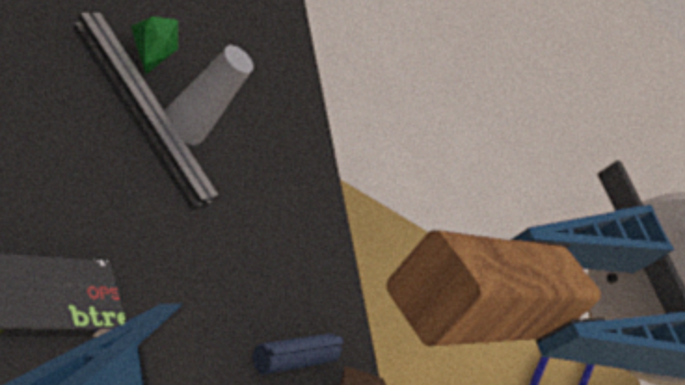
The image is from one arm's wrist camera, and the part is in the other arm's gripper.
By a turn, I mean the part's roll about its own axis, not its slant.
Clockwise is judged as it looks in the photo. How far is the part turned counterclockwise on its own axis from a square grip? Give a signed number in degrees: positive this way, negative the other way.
14
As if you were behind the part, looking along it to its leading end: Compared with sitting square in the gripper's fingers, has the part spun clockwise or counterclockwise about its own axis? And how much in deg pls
Clockwise, 14°
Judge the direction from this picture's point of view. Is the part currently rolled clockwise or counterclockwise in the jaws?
Counterclockwise
